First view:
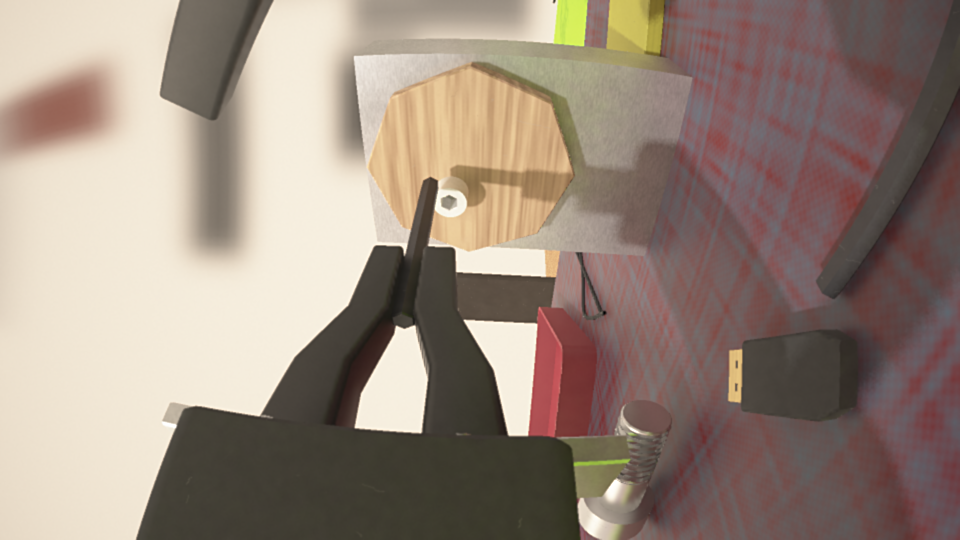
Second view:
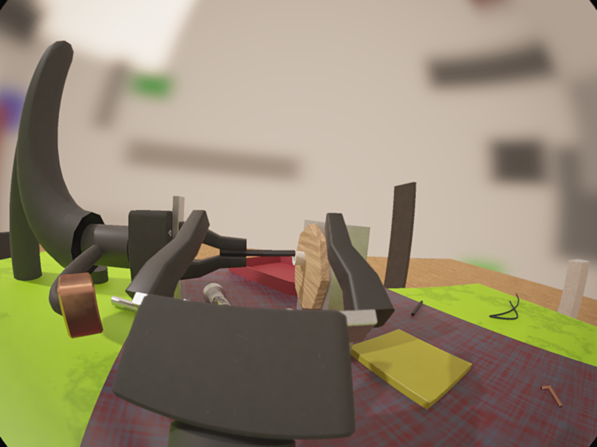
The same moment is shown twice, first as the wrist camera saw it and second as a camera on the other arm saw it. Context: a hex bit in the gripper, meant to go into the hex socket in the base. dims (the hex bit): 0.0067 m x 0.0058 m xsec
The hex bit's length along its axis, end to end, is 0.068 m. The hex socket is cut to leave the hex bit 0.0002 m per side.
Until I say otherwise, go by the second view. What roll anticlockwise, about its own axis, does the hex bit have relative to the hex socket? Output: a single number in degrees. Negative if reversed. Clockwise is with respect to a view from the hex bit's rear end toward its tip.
0
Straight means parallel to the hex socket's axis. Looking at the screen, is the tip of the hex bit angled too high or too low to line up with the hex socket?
Too high
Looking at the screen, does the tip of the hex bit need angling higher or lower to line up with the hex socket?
Lower
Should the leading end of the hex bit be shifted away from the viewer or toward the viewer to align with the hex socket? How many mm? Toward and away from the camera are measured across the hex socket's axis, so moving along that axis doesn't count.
11 mm away
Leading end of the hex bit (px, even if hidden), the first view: (431, 183)
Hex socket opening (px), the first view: (449, 202)
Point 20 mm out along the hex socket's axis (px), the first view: (443, 233)
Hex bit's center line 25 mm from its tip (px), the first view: (422, 222)
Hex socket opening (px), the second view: (294, 258)
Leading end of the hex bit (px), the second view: (295, 253)
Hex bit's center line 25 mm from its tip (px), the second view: (268, 253)
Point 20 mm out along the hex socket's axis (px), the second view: (273, 257)
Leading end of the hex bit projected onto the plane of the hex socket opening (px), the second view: (297, 253)
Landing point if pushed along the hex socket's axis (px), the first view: (431, 181)
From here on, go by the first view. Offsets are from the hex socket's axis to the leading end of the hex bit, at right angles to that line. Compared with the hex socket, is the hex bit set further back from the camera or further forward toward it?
Further forward
